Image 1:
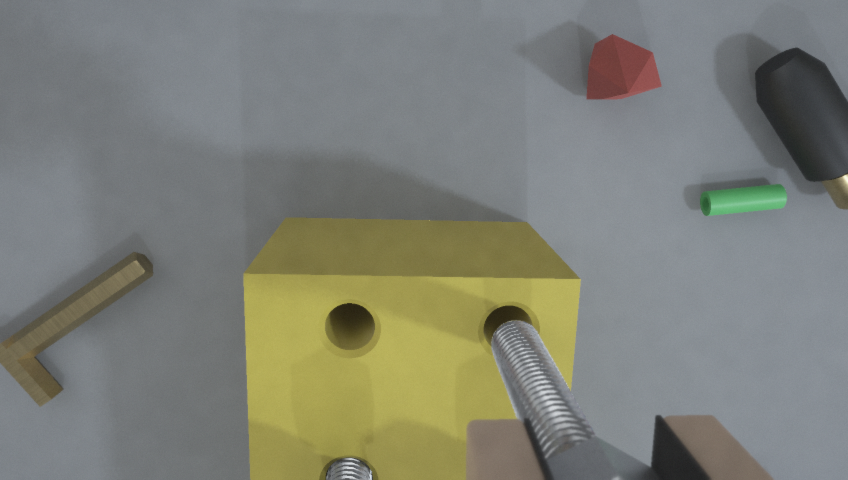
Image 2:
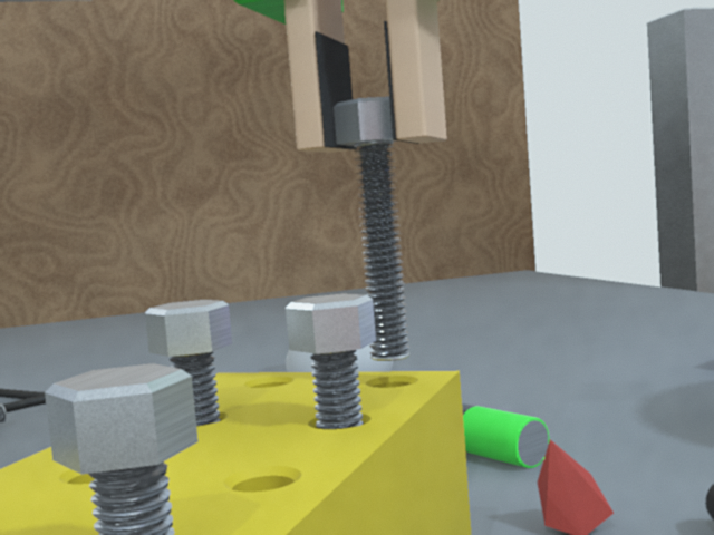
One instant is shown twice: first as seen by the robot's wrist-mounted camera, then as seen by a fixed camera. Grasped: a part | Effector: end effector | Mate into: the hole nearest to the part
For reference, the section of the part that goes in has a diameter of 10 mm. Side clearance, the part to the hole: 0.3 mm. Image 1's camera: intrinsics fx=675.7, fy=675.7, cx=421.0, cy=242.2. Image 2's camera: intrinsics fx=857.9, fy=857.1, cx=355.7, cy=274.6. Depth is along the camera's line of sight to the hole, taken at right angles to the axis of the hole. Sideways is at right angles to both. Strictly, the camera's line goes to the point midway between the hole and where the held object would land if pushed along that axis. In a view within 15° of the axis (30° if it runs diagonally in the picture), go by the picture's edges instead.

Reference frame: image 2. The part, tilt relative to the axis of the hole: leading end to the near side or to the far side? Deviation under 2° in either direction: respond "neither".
neither
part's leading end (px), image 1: [514, 342]
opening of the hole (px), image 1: [509, 331]
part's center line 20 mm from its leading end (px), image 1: [535, 385]
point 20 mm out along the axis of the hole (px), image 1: [527, 371]
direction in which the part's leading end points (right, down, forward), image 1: [-0.05, -0.24, 0.97]
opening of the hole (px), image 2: [391, 381]
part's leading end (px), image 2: [390, 357]
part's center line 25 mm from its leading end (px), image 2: [382, 256]
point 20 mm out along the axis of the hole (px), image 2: [385, 301]
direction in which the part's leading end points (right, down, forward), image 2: [0.08, 0.99, 0.09]
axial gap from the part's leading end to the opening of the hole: 6.0 mm
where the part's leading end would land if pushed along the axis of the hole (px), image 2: [392, 381]
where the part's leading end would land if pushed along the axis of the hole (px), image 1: [509, 331]
